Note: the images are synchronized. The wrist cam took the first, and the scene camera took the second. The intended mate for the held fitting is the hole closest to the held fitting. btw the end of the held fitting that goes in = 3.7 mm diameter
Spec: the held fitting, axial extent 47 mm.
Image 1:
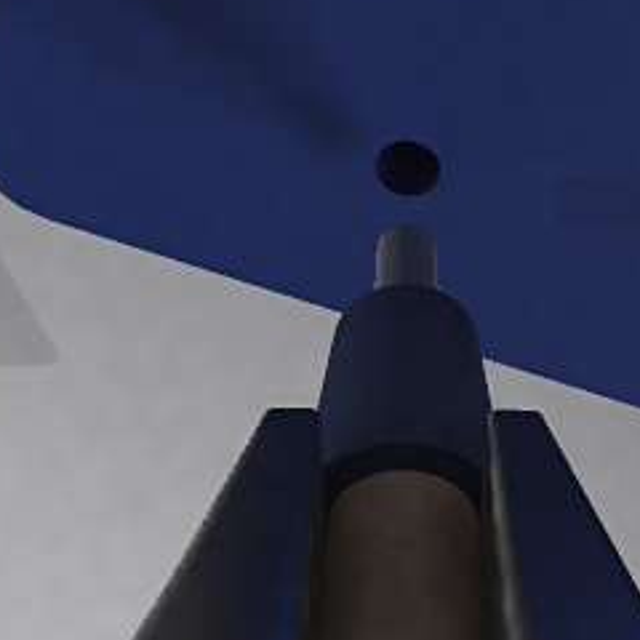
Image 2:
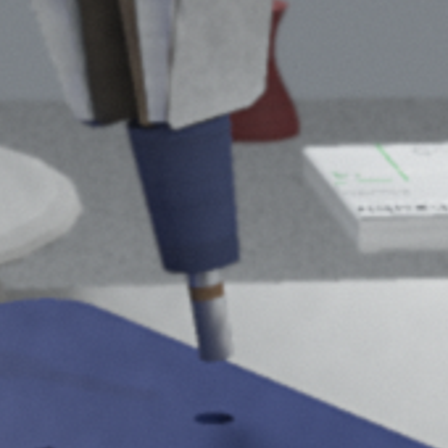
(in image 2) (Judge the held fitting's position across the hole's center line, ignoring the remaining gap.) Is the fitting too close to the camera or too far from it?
Too far
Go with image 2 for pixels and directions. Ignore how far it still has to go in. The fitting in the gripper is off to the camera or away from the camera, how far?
Away from the camera, 1.8 mm.
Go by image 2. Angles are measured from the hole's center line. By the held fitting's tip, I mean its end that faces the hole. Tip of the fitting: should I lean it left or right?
Left.
